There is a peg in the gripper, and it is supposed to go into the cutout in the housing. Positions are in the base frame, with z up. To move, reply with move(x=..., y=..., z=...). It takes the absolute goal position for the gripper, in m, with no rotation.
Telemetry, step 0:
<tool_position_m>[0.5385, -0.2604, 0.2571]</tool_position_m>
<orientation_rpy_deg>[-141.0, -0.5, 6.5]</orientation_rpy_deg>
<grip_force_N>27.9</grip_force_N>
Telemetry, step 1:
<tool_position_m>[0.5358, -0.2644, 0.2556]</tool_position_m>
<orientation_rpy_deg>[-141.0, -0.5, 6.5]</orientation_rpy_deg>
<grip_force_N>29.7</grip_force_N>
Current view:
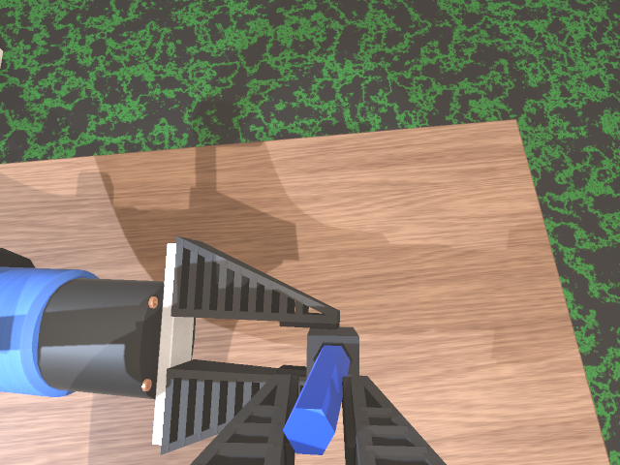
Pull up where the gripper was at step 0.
[0.5385, -0.2604, 0.2571]
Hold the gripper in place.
move(x=0.5358, y=-0.2644, z=0.2556)
